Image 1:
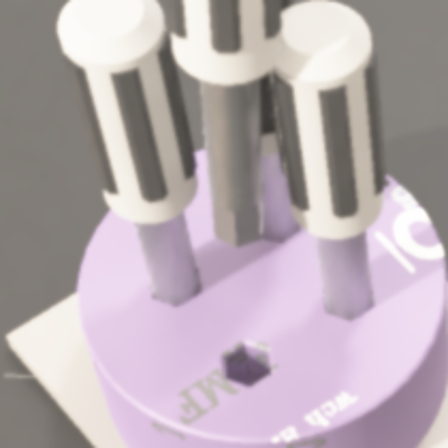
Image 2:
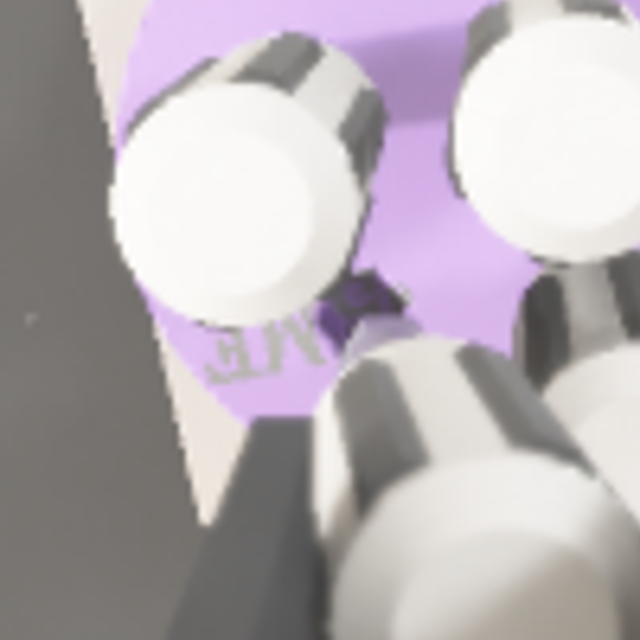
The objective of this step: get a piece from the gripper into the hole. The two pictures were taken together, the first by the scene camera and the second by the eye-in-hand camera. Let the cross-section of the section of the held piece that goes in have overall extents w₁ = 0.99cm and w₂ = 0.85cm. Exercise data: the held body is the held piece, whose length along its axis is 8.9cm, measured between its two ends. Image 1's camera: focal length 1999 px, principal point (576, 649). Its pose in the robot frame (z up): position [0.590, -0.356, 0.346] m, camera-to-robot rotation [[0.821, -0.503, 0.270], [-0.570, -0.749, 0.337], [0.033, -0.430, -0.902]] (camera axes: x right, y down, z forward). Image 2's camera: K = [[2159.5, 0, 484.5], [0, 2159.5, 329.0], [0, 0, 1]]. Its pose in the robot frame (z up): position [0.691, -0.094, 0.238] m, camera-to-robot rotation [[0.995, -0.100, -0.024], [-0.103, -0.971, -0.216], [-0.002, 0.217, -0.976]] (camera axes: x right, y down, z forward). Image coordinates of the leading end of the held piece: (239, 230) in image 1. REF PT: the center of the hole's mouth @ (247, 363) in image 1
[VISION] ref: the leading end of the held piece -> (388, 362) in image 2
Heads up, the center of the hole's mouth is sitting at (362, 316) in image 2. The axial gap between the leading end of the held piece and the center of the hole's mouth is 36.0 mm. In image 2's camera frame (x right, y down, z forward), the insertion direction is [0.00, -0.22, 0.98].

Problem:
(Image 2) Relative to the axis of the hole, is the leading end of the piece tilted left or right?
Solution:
Left

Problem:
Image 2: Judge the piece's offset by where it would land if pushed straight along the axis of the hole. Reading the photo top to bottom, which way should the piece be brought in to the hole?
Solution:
Toward the bottom

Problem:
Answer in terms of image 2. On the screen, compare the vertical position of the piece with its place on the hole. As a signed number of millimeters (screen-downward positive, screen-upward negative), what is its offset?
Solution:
-3 mm

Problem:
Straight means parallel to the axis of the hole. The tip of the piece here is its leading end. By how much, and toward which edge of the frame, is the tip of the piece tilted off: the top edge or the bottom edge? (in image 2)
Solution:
4° toward the bottom edge

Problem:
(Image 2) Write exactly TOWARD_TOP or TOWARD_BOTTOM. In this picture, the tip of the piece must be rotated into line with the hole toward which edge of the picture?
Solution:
TOWARD_TOP

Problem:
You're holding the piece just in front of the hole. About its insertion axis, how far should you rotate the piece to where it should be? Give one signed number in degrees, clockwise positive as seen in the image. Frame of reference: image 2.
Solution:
-11°

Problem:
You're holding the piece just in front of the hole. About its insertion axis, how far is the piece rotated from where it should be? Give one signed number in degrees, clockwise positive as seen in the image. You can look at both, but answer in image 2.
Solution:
+11°

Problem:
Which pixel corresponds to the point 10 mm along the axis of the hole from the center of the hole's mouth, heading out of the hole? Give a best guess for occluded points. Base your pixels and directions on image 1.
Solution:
(241, 334)

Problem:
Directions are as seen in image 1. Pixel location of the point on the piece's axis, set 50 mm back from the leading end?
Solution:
(225, 13)

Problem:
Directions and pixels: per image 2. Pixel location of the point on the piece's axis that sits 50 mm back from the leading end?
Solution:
(437, 478)

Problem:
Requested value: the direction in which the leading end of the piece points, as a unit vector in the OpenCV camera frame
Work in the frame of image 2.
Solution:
[-0.11, -0.14, 0.98]

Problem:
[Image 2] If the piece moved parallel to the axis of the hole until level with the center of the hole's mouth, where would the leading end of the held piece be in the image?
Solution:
(403, 285)

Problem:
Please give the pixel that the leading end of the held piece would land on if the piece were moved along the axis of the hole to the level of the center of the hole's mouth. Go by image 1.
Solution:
(260, 342)

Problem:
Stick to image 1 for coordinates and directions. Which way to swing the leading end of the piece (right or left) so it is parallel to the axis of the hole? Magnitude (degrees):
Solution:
Right, 5°

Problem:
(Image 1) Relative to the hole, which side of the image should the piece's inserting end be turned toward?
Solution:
Right
